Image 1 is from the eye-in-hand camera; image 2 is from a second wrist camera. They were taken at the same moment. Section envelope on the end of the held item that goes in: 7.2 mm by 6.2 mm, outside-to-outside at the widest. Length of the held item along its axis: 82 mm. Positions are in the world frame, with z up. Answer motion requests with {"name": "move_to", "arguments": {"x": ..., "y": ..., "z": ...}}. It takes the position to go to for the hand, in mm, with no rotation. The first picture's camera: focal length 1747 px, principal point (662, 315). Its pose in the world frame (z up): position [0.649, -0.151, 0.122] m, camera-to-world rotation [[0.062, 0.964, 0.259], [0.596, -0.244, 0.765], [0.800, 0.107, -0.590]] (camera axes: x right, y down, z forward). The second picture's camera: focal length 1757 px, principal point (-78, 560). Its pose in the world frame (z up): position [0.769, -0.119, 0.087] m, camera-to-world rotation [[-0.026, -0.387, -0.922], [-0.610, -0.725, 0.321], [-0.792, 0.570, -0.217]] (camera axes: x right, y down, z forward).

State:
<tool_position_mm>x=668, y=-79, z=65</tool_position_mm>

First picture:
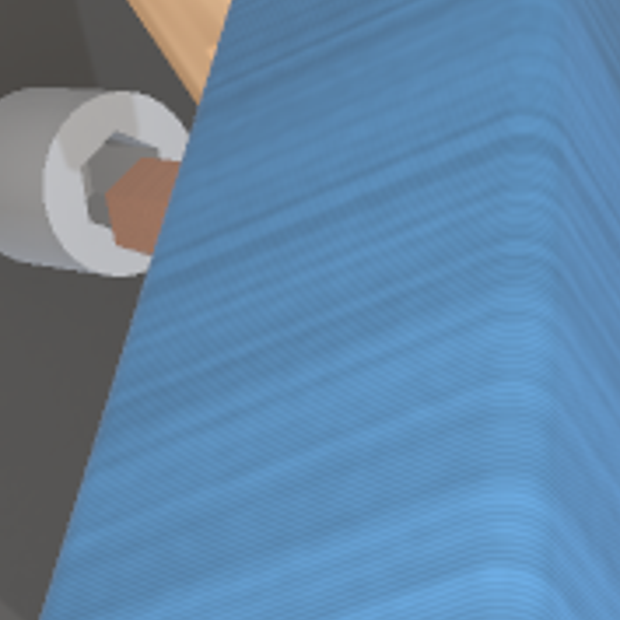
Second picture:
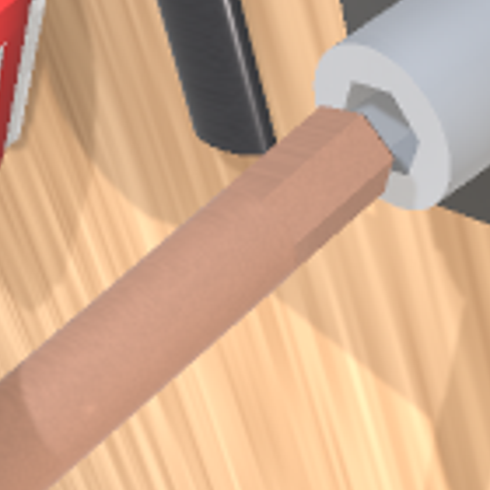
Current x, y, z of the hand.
x=668, y=-79, z=65
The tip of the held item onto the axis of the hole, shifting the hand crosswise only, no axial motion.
{"name": "move_to", "arguments": {"x": 667, "y": -78, "z": 65}}
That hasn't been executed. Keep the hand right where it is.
{"name": "move_to", "arguments": {"x": 668, "y": -79, "z": 65}}
